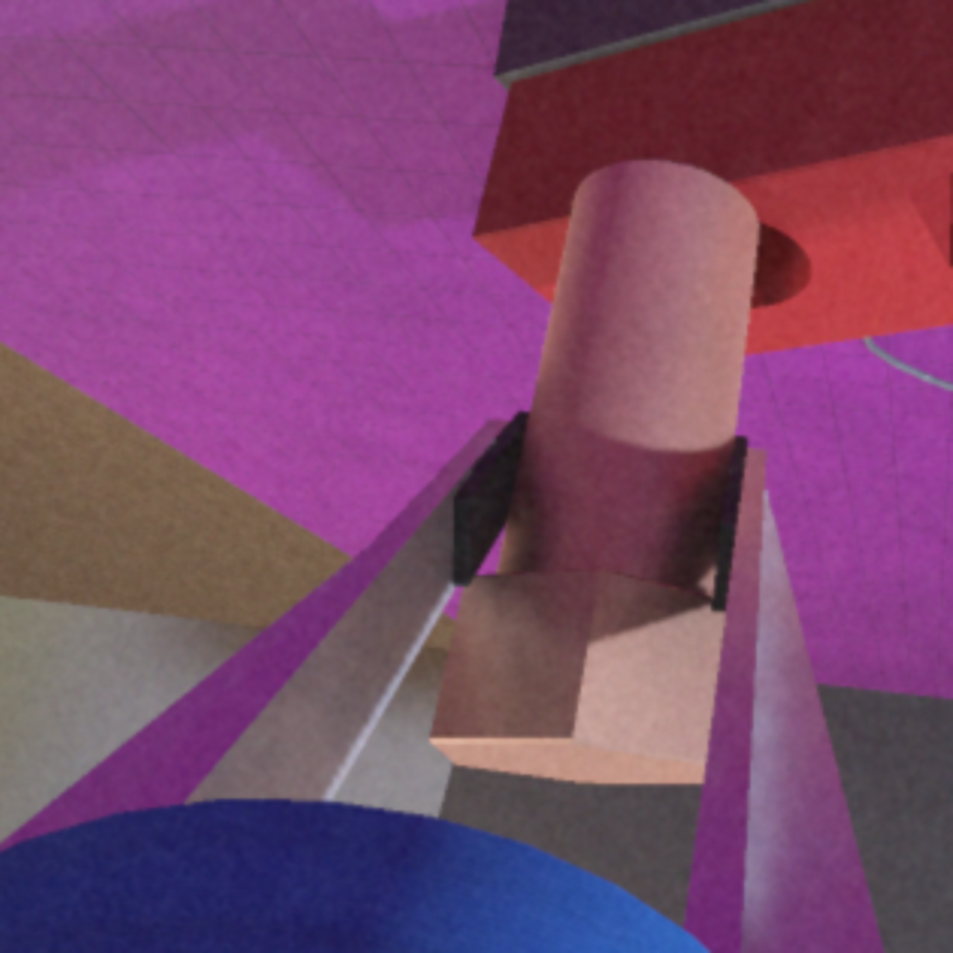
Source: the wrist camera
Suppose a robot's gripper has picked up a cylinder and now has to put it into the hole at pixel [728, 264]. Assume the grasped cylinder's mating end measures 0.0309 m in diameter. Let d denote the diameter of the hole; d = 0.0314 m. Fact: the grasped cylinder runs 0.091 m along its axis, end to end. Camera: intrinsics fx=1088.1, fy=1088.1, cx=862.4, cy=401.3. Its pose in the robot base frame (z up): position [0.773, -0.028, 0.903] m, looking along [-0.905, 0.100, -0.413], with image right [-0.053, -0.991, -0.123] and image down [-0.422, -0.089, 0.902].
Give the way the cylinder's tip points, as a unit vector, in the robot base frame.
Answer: [-0.02, 0.07, -1.00]
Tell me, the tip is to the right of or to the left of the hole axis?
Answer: Left
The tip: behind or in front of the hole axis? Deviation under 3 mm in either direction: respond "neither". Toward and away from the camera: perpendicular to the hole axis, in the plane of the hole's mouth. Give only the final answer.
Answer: In front
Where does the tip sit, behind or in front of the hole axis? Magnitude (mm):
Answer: 16.0 mm in front
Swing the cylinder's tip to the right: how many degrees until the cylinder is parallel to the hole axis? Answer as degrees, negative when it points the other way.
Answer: 0.0
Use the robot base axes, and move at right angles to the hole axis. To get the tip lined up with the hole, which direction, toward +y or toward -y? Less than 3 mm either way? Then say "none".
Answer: -y
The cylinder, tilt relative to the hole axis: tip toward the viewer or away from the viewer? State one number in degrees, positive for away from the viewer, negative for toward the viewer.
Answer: 0.0
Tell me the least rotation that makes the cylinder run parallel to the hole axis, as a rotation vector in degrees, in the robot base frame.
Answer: [0, 0, 0]
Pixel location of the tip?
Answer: [669, 209]
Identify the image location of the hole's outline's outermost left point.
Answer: [643, 250]
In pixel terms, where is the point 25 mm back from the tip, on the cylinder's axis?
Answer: [648, 337]
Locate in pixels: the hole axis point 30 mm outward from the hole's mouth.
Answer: [709, 410]
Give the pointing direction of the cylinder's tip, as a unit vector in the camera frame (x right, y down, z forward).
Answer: [0.05, -0.90, 0.44]
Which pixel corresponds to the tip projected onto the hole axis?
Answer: [727, 270]
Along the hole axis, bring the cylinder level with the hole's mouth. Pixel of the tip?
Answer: [670, 203]
